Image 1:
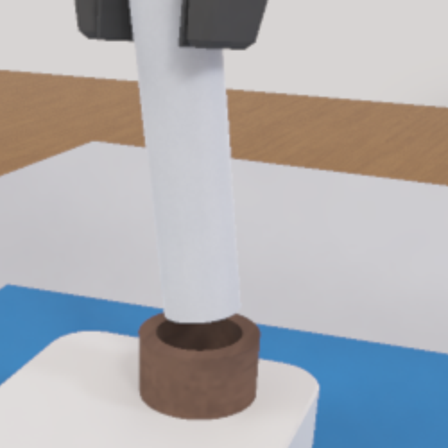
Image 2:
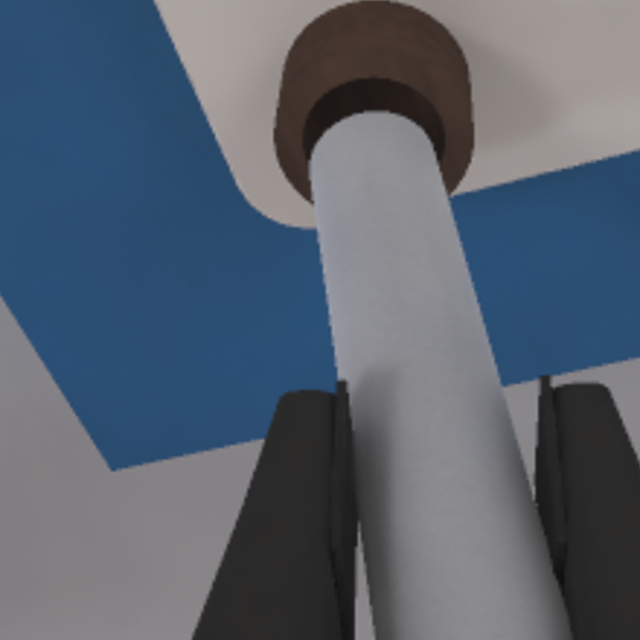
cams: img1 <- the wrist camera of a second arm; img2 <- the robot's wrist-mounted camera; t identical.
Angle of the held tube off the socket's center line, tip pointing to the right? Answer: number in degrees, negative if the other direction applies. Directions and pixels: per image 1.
6

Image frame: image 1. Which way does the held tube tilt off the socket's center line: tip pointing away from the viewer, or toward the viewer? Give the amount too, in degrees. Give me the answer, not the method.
Toward, 4°

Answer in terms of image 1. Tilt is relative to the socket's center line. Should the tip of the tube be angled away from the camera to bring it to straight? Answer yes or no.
yes
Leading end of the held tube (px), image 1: (202, 309)
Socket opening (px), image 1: (199, 331)
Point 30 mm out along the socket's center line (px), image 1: (202, 192)
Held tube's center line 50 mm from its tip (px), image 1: (179, 54)
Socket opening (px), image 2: (373, 141)
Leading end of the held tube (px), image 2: (372, 167)
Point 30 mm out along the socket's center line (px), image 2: (367, 281)
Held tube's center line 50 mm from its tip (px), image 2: (430, 437)
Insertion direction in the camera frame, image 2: [0.00, -0.63, 0.77]
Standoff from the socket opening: 5 mm
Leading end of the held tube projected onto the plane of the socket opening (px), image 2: (373, 147)
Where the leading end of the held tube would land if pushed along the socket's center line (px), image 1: (201, 330)
